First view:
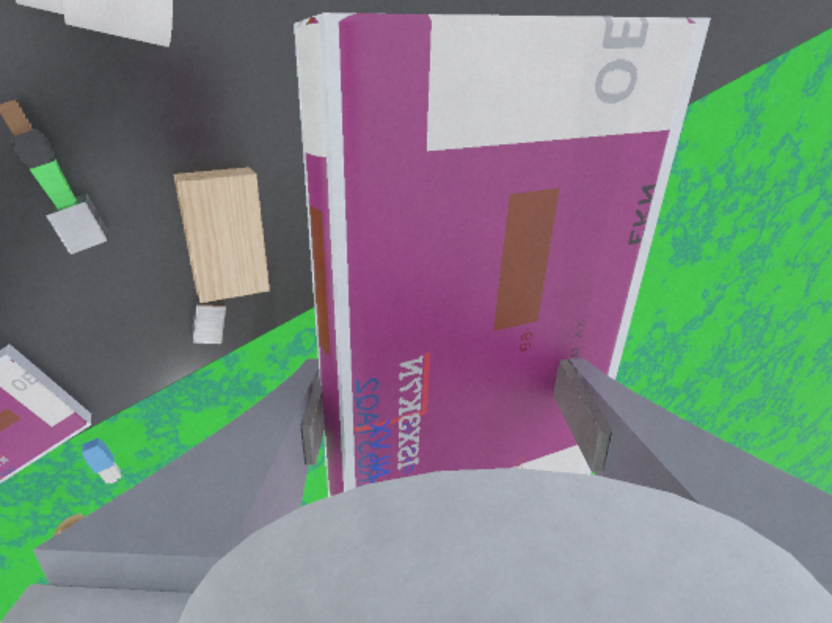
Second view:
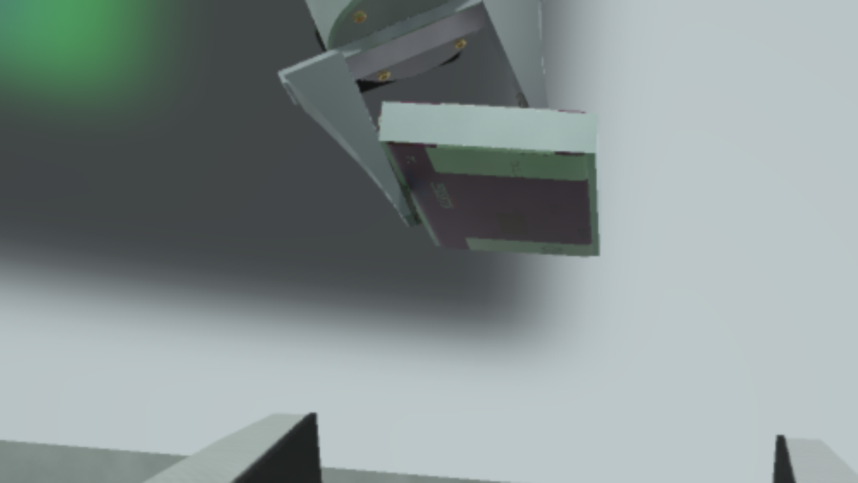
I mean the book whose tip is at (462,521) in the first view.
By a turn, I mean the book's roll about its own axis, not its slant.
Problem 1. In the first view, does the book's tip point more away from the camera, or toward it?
Away

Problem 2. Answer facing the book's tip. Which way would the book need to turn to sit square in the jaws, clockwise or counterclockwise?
Counterclockwise

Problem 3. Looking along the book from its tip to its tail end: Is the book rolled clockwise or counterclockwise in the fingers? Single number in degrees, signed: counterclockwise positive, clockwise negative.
-28

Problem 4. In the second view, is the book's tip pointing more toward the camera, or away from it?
Toward

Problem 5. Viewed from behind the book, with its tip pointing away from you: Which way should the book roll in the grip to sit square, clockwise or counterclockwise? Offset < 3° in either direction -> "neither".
Clockwise
